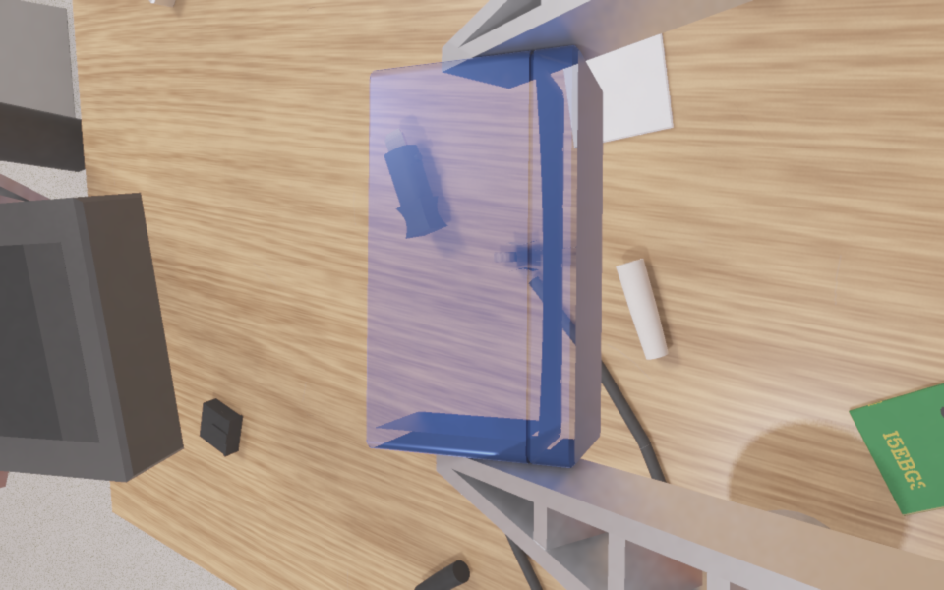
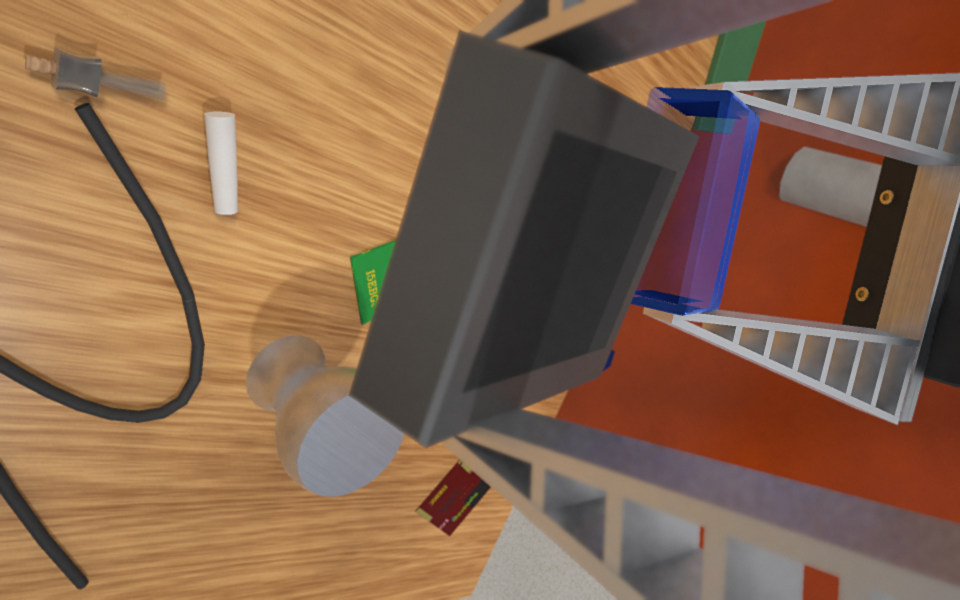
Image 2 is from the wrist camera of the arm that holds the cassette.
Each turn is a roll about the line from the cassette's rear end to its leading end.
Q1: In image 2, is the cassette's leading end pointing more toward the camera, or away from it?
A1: away
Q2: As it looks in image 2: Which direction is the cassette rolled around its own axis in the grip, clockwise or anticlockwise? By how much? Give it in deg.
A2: clockwise, 22 degrees
